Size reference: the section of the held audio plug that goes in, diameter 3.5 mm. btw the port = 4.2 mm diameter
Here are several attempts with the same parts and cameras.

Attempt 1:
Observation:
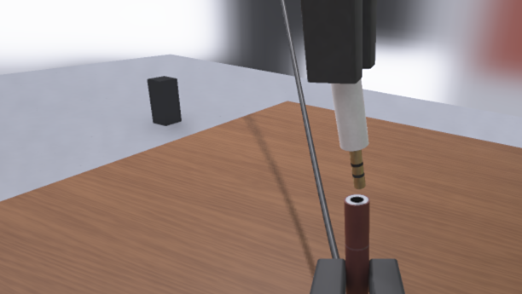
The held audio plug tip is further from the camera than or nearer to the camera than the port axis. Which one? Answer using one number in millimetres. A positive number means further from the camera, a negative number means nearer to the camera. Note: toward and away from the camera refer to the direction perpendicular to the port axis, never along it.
0.4

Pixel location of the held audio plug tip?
(360, 187)

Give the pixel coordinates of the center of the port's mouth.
(356, 199)

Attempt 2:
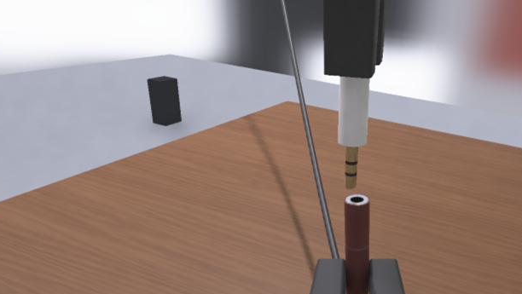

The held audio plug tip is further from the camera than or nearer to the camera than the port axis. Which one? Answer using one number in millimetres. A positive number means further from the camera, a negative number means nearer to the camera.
0.4

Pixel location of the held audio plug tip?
(350, 187)

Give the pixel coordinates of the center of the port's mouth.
(356, 199)

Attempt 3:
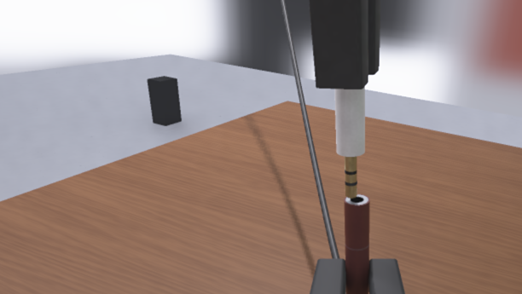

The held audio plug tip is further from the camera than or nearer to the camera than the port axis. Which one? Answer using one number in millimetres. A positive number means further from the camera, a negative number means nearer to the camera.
-0.6

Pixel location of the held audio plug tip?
(351, 196)

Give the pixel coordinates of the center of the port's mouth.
(356, 199)

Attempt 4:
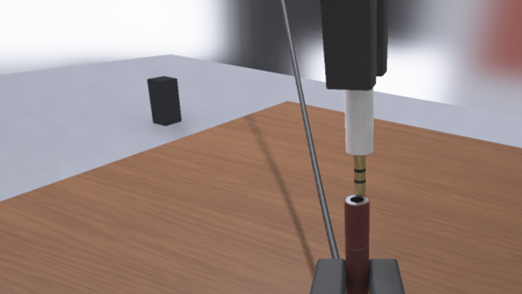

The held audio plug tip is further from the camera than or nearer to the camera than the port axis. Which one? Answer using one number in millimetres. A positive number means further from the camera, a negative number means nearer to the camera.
3.6

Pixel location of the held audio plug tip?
(360, 193)

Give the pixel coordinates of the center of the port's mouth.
(356, 199)

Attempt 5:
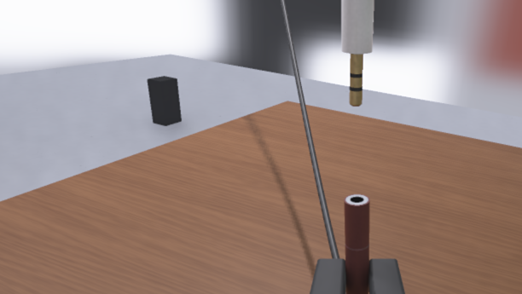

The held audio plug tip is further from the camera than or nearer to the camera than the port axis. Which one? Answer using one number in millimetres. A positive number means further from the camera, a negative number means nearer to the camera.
3.2

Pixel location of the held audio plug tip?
(355, 105)

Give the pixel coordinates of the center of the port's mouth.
(356, 199)

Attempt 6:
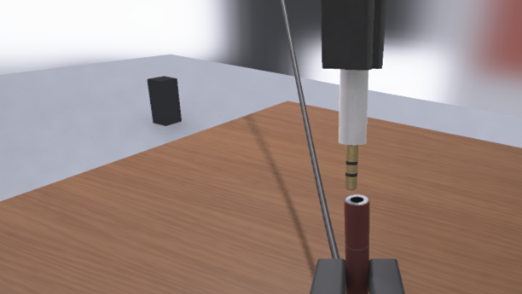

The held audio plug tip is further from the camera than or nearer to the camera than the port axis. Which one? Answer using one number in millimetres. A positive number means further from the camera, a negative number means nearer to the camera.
1.6

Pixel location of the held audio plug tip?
(351, 189)

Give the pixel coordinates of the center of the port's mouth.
(356, 199)
